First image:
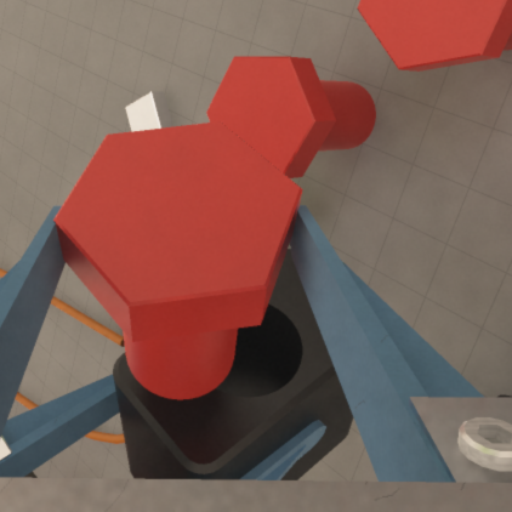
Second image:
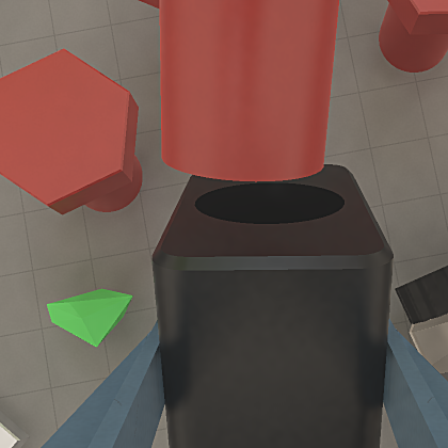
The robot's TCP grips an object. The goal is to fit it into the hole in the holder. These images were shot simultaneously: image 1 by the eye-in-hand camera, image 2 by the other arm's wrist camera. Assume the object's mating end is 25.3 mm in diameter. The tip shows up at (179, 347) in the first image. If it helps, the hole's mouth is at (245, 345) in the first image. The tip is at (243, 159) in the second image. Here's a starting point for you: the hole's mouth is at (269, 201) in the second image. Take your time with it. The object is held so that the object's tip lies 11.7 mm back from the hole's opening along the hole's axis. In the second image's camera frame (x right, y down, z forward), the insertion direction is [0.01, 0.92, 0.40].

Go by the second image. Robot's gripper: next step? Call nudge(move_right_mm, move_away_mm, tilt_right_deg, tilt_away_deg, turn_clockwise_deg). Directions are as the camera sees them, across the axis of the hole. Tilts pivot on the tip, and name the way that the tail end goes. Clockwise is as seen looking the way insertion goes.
nudge(4.4, 17.3, -4, 2, 0)
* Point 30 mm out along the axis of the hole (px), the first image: (250, 271)
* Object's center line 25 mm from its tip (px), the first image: (179, 289)
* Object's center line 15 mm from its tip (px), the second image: (247, 58)
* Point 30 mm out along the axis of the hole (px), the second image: (267, 30)
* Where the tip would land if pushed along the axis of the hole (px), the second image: (245, 230)
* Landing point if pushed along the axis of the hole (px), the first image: (181, 373)

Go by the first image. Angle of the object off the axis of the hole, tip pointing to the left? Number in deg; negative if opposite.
1.5
